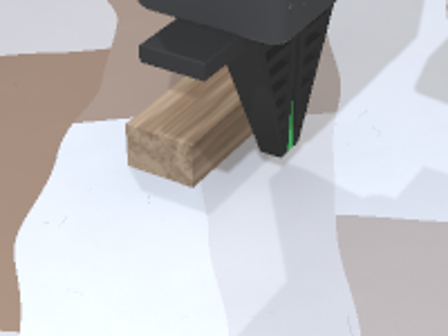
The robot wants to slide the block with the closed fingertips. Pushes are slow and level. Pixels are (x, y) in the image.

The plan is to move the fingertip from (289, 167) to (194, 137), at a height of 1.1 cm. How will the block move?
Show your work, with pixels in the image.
In the image, it goes mostly left.
The center of mass is at (202, 119). Projected to the push's height, it's at (202, 112).
The push's line passes below the center of mass.
Pushing left, below the center of mass, turns it clockwise.
Answer: It slides, and turns clockwise by about 15° (seen from above).
